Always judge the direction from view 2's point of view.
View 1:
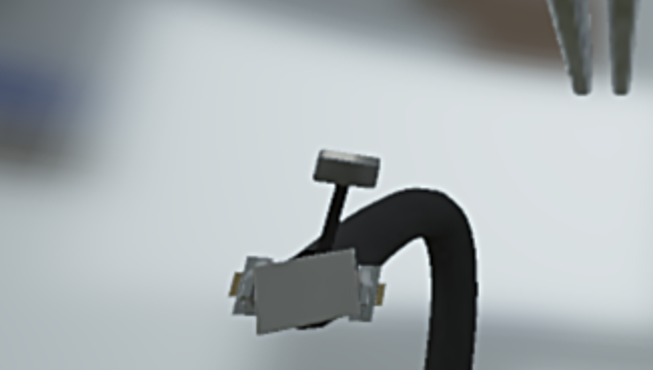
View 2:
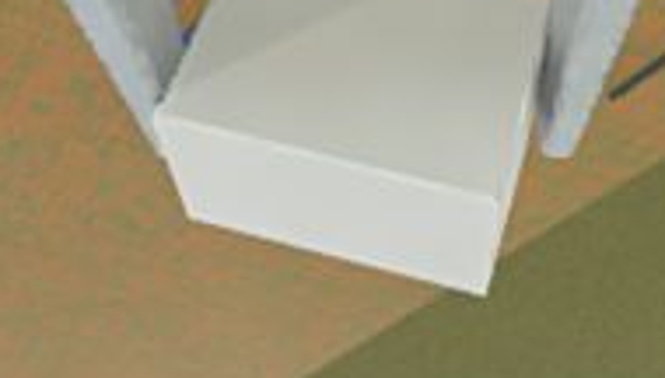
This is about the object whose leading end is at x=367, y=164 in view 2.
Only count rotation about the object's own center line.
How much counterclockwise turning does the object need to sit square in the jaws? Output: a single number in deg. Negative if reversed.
16

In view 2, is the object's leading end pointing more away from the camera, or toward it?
away
